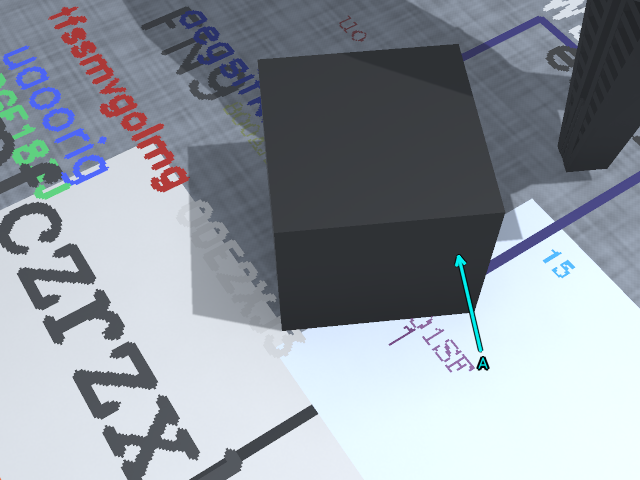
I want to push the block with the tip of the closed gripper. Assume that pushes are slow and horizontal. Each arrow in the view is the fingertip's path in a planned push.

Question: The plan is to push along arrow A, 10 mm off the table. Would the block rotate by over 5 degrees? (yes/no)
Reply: yes
